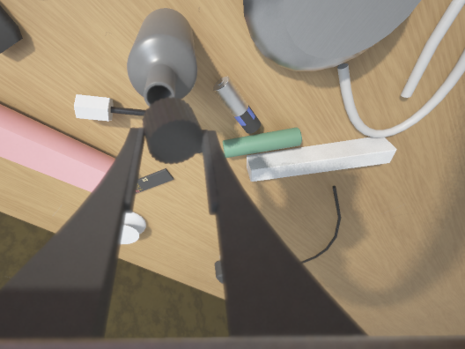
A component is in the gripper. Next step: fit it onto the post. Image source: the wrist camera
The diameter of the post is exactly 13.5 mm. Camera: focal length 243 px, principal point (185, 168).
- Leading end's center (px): (168, 120)
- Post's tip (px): (159, 97)
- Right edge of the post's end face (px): (174, 99)
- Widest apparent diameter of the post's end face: 32 px
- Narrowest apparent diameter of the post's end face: 29 px
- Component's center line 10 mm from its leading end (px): (174, 138)
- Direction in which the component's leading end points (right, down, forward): [-0.25, -0.71, 0.65]
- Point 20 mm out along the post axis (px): (156, 122)
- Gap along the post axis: 22 mm
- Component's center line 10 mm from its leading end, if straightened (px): (167, 137)
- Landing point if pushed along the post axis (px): (170, 92)
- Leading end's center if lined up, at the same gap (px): (155, 125)
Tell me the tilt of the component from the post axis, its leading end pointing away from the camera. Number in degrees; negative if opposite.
-2
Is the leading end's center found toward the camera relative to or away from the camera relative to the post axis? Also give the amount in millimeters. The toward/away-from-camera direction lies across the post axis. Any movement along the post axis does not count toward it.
3 mm toward
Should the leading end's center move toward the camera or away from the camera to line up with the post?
Away
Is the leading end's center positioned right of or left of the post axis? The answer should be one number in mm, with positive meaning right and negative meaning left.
+4
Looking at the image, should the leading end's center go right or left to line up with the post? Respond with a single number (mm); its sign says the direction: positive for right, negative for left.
-4
